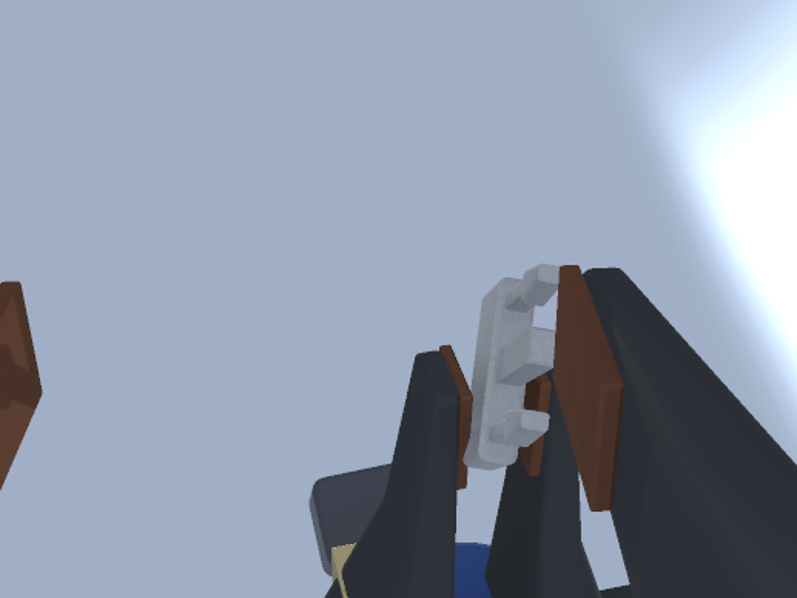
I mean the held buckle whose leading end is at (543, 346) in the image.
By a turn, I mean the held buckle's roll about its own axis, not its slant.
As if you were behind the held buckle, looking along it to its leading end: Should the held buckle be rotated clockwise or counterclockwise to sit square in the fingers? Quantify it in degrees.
Clockwise, 18.8°
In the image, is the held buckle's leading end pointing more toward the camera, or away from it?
Toward
